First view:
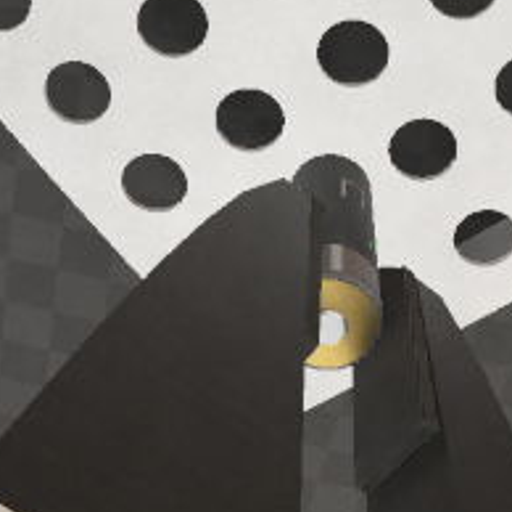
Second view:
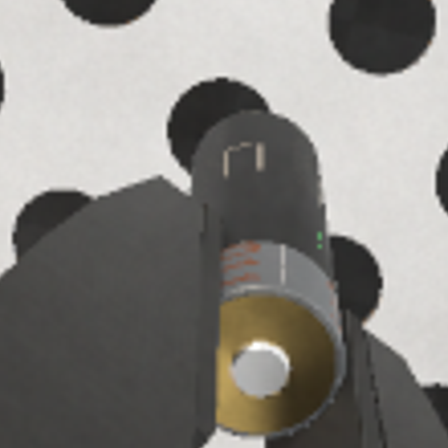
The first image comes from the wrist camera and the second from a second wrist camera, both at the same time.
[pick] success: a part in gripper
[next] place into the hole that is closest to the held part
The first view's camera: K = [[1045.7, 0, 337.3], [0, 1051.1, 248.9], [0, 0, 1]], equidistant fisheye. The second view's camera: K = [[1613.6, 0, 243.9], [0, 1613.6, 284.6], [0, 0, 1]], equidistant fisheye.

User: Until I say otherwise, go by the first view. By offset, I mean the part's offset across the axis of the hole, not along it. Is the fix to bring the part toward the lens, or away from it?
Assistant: Toward the lens, 4.3 mm.

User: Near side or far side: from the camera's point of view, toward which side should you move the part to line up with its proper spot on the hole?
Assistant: Near side

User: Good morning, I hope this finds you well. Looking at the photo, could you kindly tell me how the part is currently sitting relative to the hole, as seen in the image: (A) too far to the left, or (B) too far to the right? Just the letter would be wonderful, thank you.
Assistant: A

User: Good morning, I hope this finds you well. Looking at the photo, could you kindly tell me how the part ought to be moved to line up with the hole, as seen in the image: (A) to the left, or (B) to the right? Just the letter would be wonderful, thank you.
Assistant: B

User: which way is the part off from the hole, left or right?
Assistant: left

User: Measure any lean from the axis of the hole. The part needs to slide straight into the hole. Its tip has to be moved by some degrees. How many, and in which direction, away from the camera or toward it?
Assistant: 9 degrees, toward the camera.
